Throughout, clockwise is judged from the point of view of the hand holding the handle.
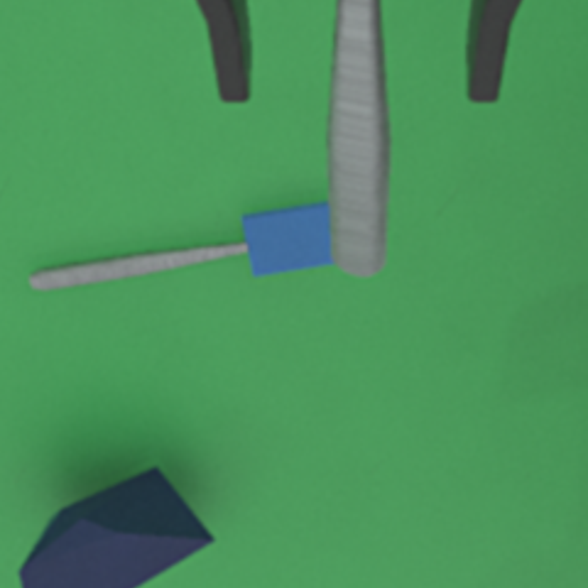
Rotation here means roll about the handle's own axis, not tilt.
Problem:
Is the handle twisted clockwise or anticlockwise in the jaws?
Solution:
Clockwise

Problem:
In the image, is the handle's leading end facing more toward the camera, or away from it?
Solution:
Away

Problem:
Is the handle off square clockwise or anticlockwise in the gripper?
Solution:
Clockwise
